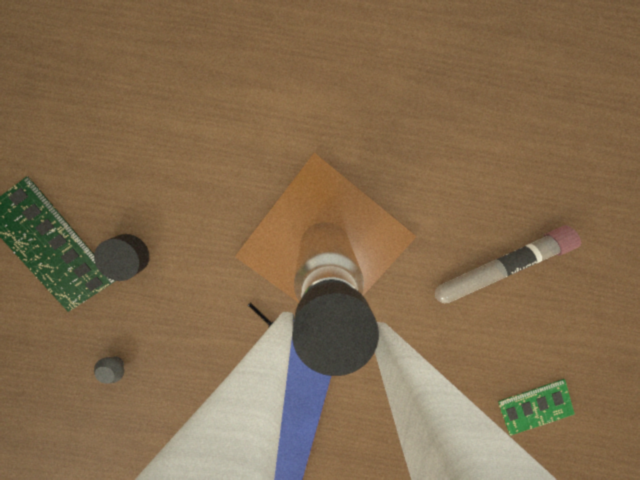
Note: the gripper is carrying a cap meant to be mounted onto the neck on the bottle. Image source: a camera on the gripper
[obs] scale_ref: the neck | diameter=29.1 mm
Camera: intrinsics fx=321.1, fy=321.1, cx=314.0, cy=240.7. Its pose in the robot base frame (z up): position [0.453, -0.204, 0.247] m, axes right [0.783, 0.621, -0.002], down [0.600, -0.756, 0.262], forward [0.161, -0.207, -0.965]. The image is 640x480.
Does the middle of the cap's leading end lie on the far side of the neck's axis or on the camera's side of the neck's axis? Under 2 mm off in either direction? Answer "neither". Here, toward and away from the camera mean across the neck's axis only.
neither

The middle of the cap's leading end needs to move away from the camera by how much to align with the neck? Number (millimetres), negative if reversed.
+0.4
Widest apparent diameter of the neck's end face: 58 px
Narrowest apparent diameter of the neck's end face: 53 px

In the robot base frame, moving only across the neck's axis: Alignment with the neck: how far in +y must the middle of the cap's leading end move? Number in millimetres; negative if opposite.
-0.5

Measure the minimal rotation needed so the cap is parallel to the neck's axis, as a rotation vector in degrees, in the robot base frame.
[6, 4, 0]
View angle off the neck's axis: 26.8°

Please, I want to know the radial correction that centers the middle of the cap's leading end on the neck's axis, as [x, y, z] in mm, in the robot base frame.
[0.1, -0.5, 0.0]

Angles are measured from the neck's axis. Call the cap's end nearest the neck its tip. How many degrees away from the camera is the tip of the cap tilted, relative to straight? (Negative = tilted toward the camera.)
7.2°

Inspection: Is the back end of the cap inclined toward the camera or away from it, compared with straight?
The back end is inclined 7.2° toward the camera.

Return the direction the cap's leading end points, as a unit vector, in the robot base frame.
[0.08, -0.10, -0.99]
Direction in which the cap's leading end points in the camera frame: [0.00, -0.14, 0.99]
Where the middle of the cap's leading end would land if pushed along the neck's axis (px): (331, 305)
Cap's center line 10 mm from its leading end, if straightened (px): (334, 331)

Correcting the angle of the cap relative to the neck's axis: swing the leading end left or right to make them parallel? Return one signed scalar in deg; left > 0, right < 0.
-0.8
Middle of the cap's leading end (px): (333, 319)
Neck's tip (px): (331, 306)
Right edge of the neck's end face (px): (360, 303)
